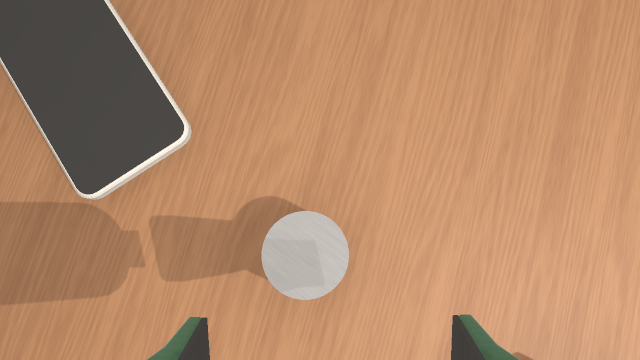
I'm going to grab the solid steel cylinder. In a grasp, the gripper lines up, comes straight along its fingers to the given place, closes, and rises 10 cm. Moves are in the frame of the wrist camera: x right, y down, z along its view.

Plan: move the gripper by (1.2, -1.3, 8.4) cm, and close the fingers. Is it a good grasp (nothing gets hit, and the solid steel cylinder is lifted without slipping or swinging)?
No.

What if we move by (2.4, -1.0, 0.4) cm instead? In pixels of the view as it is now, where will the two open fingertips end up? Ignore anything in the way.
(285, 307) and (521, 305)

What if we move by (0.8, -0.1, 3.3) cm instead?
(252, 309) and (447, 308)
